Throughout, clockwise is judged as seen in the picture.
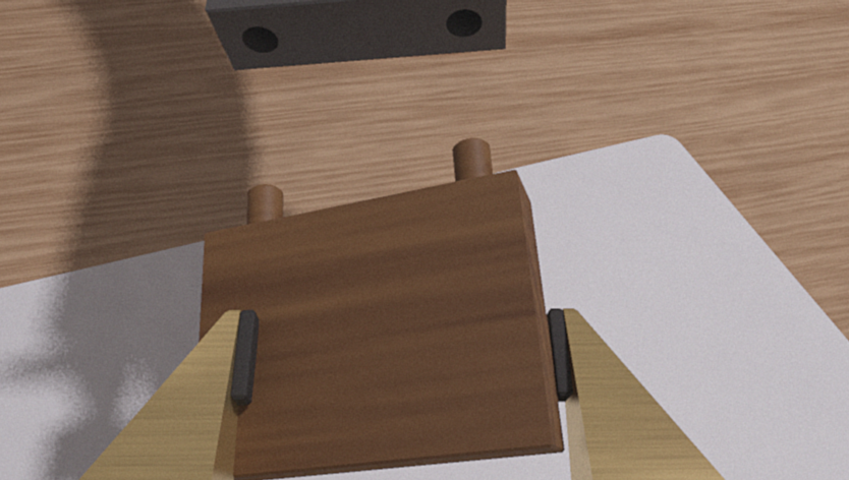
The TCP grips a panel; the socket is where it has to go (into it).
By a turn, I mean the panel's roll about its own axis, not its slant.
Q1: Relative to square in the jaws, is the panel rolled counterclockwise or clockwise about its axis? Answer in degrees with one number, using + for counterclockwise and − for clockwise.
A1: 20
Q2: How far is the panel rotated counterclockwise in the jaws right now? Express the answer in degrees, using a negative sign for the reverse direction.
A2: 20
